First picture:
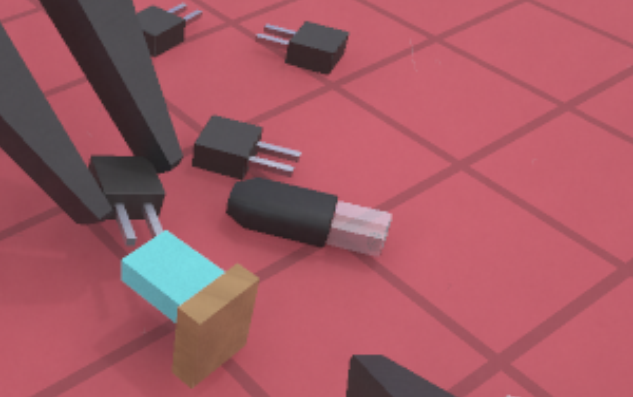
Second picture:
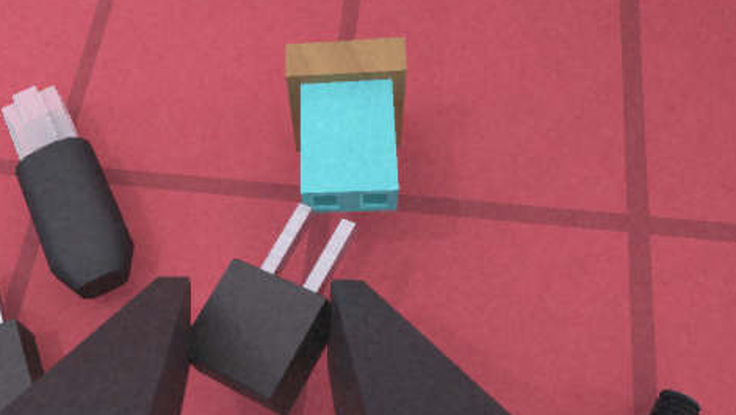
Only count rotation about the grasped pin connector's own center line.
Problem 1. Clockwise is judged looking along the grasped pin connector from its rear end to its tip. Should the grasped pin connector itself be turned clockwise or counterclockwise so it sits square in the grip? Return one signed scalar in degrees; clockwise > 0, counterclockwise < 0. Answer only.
20
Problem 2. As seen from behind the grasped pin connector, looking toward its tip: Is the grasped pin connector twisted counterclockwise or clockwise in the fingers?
counterclockwise
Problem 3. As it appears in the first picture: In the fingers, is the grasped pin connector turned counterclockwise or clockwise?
clockwise
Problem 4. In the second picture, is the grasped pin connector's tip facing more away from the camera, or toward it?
away
